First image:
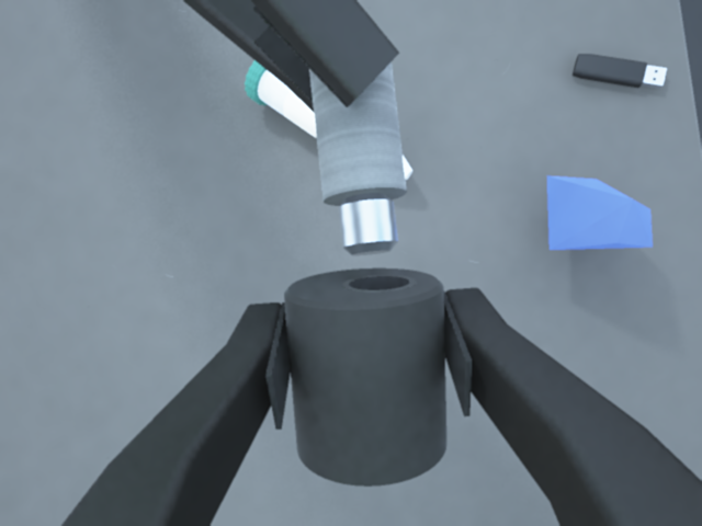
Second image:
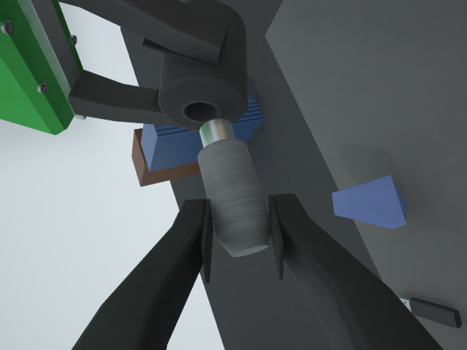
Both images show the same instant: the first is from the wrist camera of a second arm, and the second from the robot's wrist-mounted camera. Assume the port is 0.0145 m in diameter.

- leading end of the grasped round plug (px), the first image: [371, 253]
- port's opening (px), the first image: [379, 282]
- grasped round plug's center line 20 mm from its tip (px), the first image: [362, 173]
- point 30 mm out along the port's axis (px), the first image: [373, 154]
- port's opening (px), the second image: [201, 112]
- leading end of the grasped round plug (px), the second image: [214, 124]
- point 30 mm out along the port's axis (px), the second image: [198, 176]
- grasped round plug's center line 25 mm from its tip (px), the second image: [229, 176]
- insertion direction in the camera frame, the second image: [0.00, -0.92, 0.39]
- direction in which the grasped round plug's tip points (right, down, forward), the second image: [-0.25, -0.89, 0.39]
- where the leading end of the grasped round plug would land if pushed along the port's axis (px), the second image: [214, 111]
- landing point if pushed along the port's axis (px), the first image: [372, 278]
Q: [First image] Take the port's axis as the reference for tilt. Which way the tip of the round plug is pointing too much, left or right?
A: It points too much to the right.
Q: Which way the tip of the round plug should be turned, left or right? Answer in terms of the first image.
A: It should be turned to the left.
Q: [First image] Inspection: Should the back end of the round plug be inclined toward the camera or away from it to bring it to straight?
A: The back end should be inclined 14° toward the camera.
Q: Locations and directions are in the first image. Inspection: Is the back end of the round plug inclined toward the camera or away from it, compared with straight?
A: The back end is inclined 14° away from the camera.
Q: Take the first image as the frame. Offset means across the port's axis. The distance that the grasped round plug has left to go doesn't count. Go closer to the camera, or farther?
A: Closer.
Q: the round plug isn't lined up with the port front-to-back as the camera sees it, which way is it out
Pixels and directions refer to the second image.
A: forward, toward the camera
